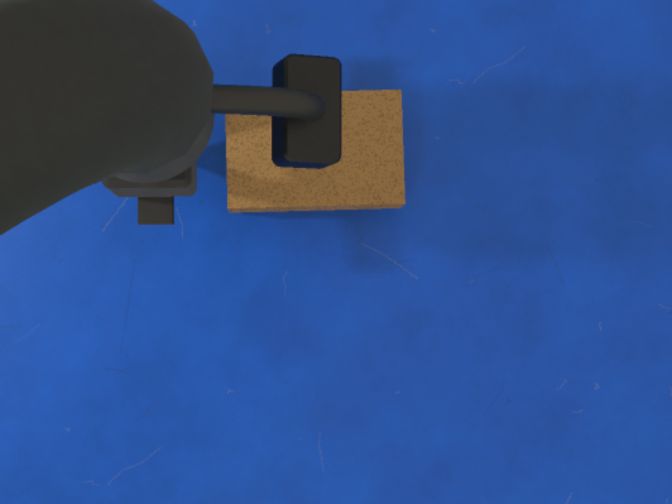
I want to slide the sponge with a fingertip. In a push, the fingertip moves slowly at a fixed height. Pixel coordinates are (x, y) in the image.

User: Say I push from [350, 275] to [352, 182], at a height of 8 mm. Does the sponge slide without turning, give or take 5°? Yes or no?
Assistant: No
